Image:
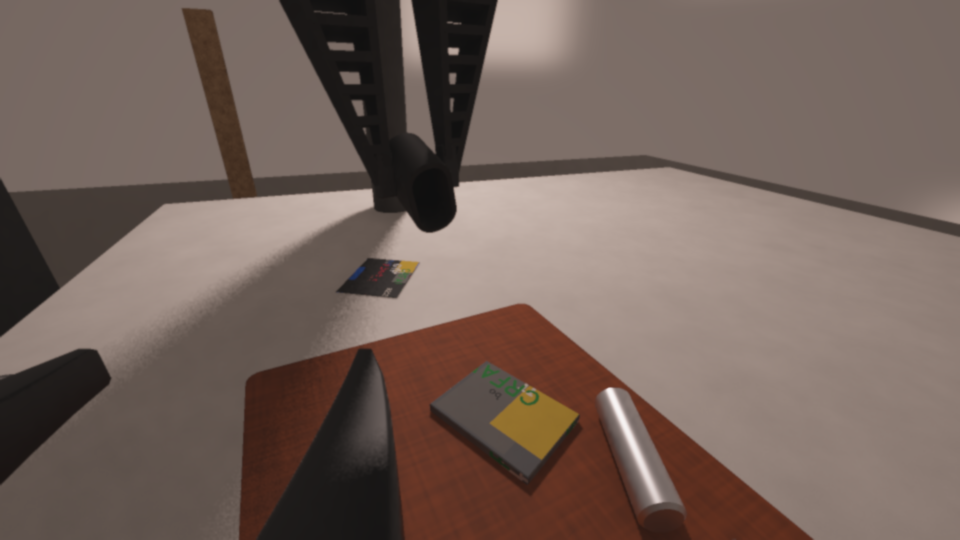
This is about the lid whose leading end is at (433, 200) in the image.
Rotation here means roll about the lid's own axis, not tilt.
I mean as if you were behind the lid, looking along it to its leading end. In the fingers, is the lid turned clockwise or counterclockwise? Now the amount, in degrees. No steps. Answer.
Clockwise, 16.7 degrees
